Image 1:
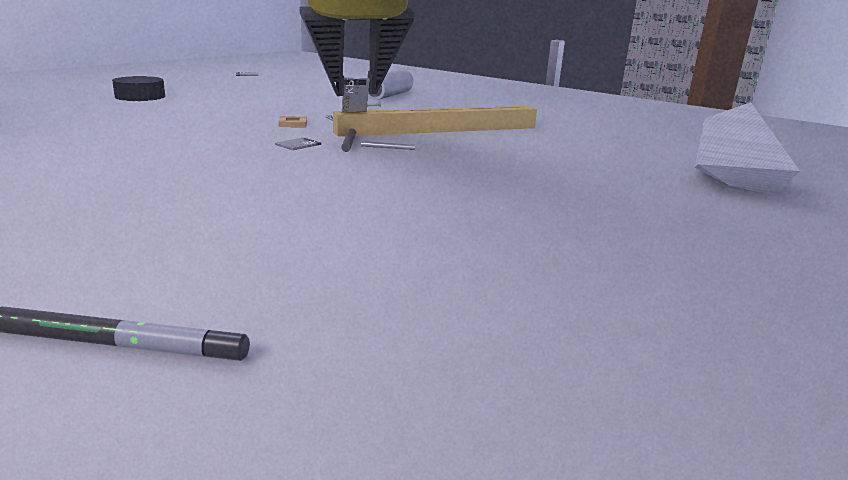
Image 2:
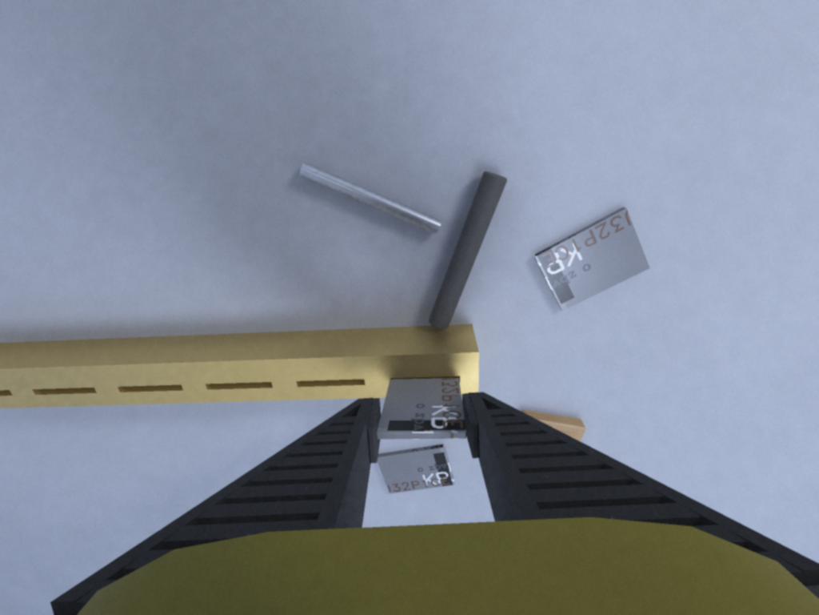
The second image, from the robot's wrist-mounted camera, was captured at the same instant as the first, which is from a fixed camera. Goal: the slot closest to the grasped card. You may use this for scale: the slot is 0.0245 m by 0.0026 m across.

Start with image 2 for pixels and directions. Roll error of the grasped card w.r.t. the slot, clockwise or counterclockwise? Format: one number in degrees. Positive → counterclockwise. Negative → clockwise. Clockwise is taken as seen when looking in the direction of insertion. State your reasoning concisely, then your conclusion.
Across its leading end, its midline runs from (390, 381) to (459, 380)
Matched to the slot, that would run from (390, 381) to (459, 380)
So it's rolled about 0°
Answer: 0

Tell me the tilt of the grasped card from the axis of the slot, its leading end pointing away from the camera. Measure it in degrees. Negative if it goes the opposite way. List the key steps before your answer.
Leading end at (424, 381)
30 mm back along its center line: (421, 431)
If it were straight, that would be at (424, 446)
The difference has a component of 13.5 px closer to the camera
At about 2.75 px/mm, that's 13.5 / 2.75 = 4.9 mm
Its back end leans asin(4.9 / 30) = 9° that way, so its leading end points farther from the camera
Answer: 9

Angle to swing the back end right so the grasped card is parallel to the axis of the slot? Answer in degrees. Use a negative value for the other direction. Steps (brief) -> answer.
Leading end at (424, 381)
30 mm back along its center line: (421, 431)
If it were straight, that would be at (424, 446)
The difference has a component of 2.9 px left
At about 3.63 px/mm, that's 2.9 / 3.63 = 0.8 mm
Its back end leans asin(0.8 / 30) = 2° that way, so its leading end points right
Answer: 2

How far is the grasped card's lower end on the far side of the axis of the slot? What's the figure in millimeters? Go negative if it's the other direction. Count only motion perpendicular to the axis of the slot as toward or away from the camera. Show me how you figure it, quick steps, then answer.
Image 2: leading end at (424, 381), slot at (425, 380)
Image 1: leading end at (354, 111), slot at (354, 112)
Let g be the gap along the axis, d the offset away from image 2's camera, and s the offset to the right in image 2
s ≈ -0.2 mm
In image 2 it looks 0.3 mm out along the axis: 0.59 g + 0.81 d = 0.3
In image 1 it looks 0.5 mm out along the axis: 0.98 g + 0.19 d - 0.04 s = 0.5
Solving: g = 0.5 mm, d = 0.0 mm
Answer: 0.0

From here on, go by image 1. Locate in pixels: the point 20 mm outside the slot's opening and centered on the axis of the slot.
(354, 90)

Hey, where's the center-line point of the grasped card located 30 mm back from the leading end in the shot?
(356, 80)

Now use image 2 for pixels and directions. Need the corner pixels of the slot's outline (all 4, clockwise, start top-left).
(389, 378), (460, 376), (460, 382), (390, 384)

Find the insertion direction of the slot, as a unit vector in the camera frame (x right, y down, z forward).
[0.04, -0.43, 0.90]

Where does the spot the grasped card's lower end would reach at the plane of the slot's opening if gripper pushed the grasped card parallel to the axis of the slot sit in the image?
(424, 380)

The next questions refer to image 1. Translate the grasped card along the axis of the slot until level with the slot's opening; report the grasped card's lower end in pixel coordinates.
(354, 112)
